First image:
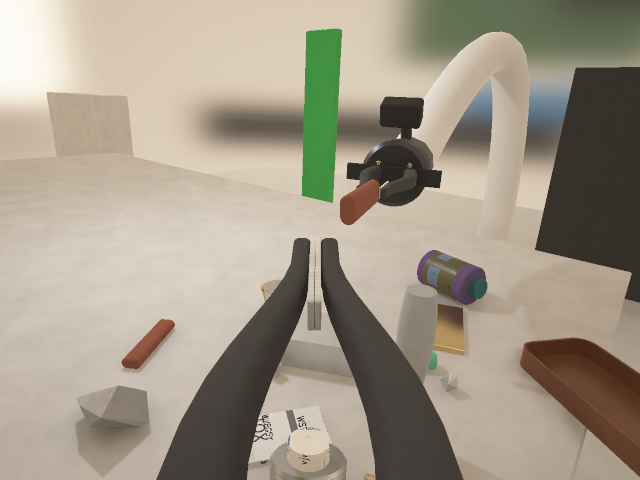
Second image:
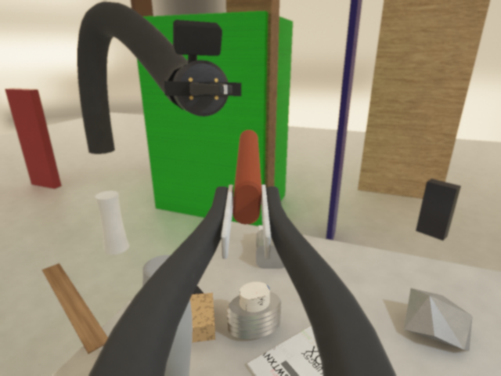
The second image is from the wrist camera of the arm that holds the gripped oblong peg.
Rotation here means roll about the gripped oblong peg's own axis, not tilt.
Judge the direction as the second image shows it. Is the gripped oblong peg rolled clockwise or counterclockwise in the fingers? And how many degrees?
clockwise, 5°
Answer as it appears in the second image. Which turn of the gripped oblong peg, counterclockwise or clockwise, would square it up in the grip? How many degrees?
counterclockwise, 5°
